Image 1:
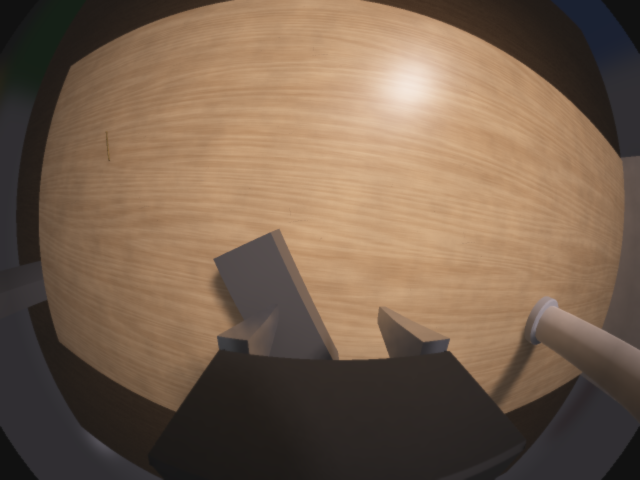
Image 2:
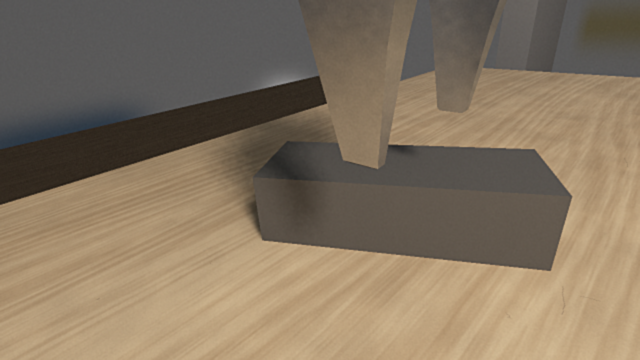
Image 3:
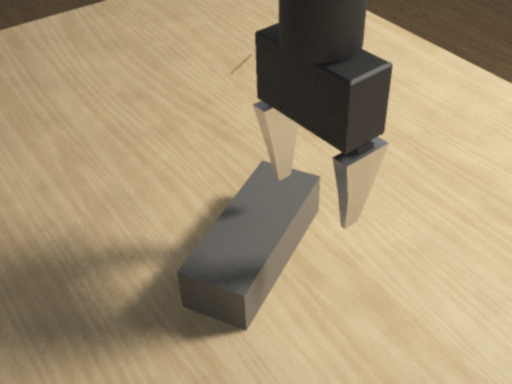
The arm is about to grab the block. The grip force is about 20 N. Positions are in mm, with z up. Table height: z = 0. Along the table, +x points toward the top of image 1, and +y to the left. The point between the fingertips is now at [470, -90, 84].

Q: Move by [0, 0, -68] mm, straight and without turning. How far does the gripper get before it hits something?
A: About 39 mm

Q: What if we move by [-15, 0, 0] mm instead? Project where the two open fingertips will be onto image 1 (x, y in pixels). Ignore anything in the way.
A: [279, 328] and [376, 330]

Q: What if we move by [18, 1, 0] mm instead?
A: [275, 290] and [378, 293]

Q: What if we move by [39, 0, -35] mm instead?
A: [283, 254] and [371, 257]

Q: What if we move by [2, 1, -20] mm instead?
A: [280, 299] and [371, 302]
